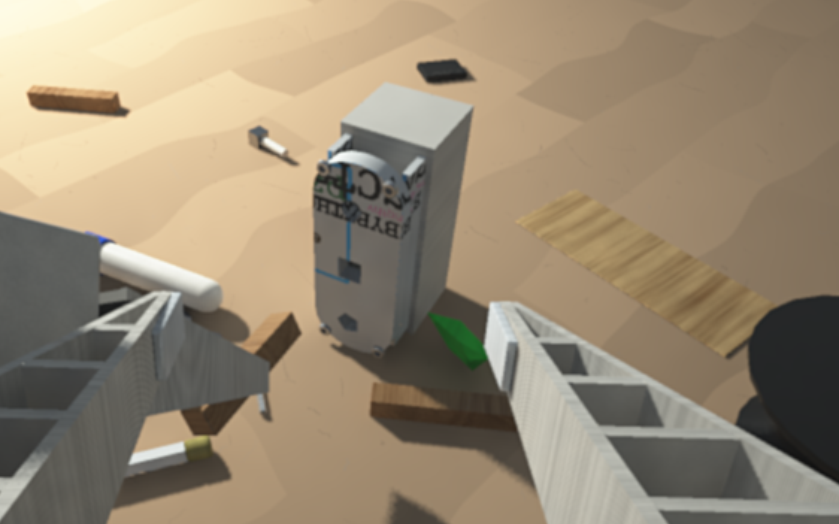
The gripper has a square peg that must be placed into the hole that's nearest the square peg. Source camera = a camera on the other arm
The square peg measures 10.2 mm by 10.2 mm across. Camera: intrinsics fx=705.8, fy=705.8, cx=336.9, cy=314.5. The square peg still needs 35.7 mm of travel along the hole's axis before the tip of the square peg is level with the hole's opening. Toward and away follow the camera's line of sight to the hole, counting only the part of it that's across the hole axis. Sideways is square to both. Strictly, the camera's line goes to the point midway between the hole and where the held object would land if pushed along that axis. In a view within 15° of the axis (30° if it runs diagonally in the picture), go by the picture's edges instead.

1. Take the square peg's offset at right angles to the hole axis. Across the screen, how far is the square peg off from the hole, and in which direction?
4.9 mm to the left

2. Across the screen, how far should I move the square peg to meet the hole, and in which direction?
4.9 mm to the right

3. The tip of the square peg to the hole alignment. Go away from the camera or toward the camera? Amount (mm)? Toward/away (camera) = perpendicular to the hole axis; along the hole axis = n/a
toward, 6.4 mm

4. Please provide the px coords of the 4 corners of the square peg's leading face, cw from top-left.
x=272, y=314, x=292, y=311, x=301, y=332, x=282, y=334

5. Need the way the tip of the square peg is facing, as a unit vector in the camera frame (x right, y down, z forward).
[0.42, -0.53, 0.74]

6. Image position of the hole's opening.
x=349, y=270

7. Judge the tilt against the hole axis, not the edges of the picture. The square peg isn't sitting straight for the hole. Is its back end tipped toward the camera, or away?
Toward

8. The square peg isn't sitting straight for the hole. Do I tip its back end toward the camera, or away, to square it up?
Away

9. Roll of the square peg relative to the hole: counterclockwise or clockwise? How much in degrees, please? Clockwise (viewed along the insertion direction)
counterclockwise, 27.7°

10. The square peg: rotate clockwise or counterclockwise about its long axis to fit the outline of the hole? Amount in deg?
clockwise, 27.7°

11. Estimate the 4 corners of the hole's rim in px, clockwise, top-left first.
x=338, y=256, x=361, y=265, x=360, y=284, x=338, y=276

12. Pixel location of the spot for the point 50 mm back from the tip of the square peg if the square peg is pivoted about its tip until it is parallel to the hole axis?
x=206, y=413

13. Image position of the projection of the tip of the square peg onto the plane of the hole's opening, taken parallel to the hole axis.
x=333, y=270

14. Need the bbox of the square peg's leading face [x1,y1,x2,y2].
[272, 311, 301, 334]

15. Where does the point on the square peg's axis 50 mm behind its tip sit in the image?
x=215, y=404

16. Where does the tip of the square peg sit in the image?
x=286, y=323
